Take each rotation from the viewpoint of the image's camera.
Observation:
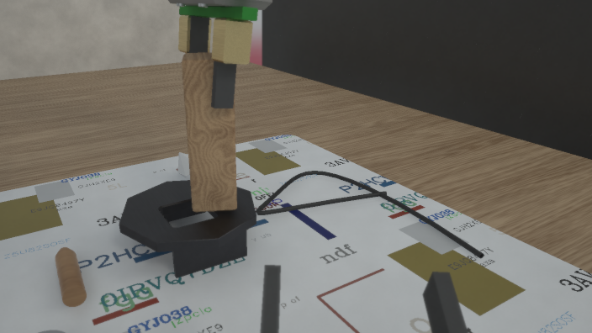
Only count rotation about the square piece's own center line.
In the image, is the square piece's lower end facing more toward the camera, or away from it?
away
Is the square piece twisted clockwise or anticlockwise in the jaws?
clockwise
